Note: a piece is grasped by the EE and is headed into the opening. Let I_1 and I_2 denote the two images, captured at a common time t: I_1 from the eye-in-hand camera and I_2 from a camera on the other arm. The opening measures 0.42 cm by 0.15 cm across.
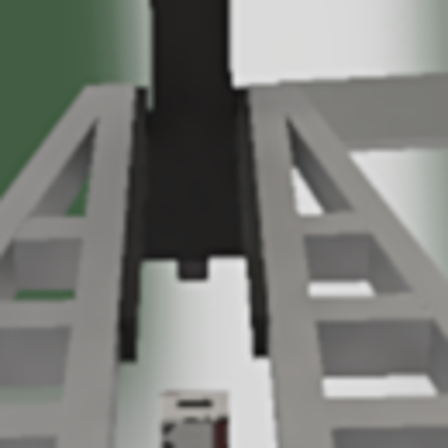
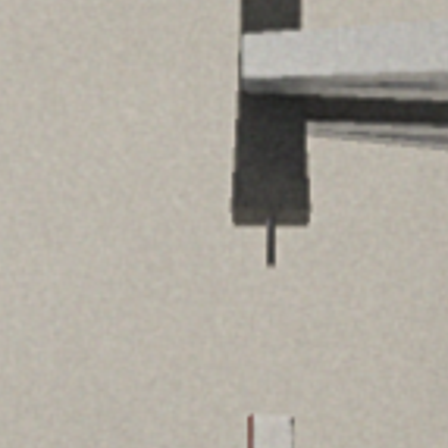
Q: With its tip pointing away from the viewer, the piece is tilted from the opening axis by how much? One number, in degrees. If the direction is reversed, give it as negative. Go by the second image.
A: 0
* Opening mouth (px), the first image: (194, 403)
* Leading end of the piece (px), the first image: (193, 279)
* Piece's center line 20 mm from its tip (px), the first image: (192, 122)
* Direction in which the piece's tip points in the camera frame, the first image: [-0.02, 0.90, 0.43]
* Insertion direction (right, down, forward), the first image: [-0.02, 0.90, 0.43]
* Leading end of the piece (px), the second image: (270, 265)
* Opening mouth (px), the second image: (270, 415)
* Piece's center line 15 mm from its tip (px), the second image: (271, 136)
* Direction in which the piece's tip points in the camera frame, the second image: [0.00, 1.00, 0.05]
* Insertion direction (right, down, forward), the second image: [0.00, 1.00, 0.05]
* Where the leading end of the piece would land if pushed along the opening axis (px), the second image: (270, 415)
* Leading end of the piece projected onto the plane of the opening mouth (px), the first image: (194, 403)
